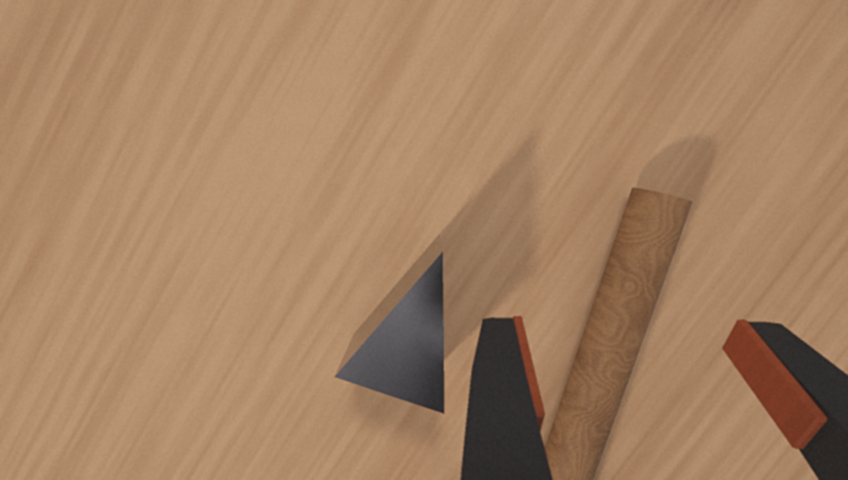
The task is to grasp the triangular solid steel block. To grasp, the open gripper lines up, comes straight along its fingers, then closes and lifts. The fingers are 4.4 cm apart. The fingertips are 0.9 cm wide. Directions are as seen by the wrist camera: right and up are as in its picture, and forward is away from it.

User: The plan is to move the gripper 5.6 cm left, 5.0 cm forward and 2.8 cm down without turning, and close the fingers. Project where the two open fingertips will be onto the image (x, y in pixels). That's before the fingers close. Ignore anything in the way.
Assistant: (313, 386) and (450, 388)

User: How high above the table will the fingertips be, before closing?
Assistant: 4.6 cm

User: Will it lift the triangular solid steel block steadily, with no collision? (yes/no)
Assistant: no
